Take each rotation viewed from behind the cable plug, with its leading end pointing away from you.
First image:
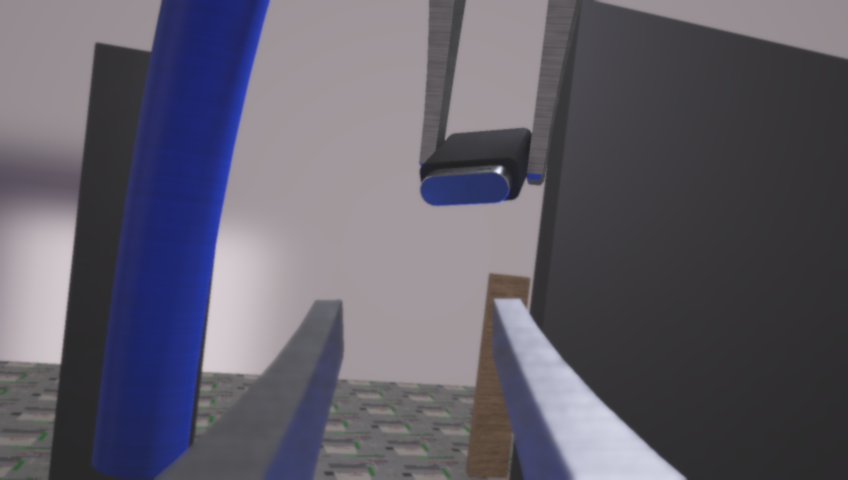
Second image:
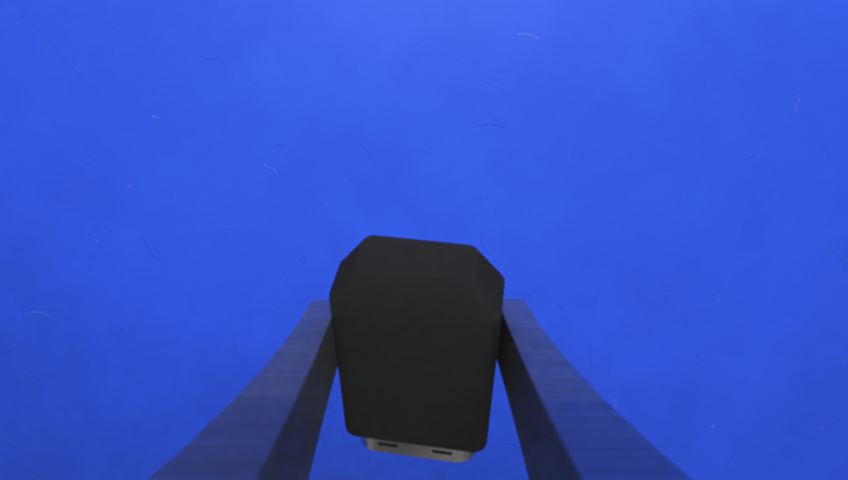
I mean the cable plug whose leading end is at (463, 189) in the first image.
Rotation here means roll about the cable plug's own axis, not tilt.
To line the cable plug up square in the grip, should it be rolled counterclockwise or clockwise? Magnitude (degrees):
counterclockwise, 9.2 degrees

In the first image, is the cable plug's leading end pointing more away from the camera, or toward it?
toward
